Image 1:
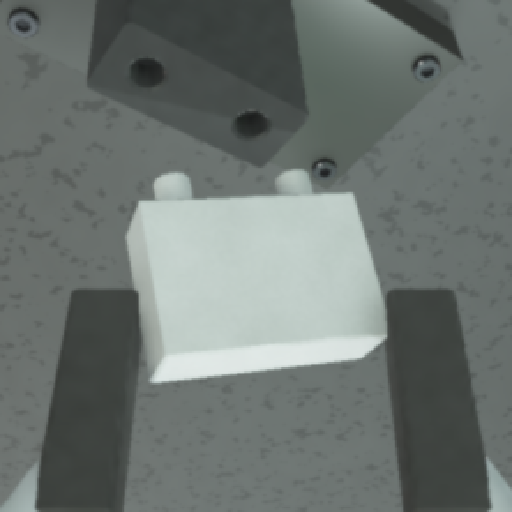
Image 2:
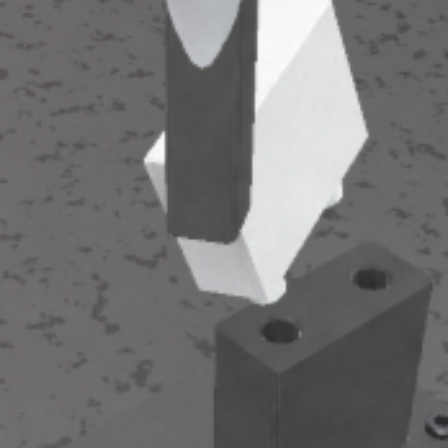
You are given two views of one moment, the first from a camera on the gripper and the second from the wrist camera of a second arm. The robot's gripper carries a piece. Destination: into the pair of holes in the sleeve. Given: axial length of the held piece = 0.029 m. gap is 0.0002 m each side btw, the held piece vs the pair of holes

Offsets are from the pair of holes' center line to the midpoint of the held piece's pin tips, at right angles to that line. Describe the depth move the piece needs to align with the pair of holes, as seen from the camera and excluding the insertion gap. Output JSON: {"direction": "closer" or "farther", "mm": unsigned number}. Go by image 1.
{"direction": "closer", "mm": 4}

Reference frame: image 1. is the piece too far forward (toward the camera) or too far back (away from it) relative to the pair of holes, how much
too far back, 4 mm

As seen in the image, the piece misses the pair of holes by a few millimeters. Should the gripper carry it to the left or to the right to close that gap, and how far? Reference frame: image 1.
To the left, 5 mm

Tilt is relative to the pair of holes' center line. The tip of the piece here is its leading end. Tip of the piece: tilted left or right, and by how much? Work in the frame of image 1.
Left by 9°

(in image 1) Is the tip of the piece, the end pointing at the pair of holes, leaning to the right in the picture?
No

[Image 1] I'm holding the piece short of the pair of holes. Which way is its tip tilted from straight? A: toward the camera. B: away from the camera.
A

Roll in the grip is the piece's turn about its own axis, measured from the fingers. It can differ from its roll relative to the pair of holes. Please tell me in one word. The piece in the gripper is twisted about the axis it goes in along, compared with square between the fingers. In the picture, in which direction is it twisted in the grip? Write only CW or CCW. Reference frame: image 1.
CW

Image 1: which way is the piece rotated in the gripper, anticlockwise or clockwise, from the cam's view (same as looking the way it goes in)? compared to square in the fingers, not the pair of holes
clockwise

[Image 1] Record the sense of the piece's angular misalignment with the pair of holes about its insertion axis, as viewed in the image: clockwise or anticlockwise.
anticlockwise
